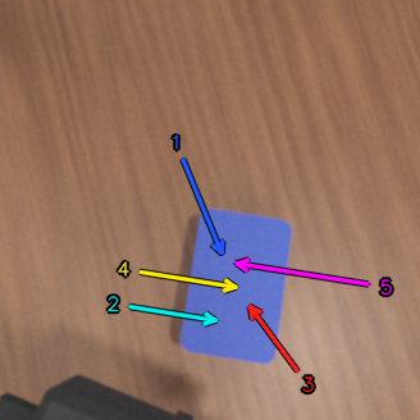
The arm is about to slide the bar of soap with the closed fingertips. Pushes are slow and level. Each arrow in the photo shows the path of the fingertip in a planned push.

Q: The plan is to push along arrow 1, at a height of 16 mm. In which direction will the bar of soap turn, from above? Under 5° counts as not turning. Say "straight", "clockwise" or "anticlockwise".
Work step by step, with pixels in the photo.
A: The push goes from [183, 159] to [221, 252].
In the photo, it goes mostly down.
The center of mass is at [234, 286].
The push's line passes through the center of mass.
Pushing down, through the center of mass, slides it with almost no turn.
Answer: straight
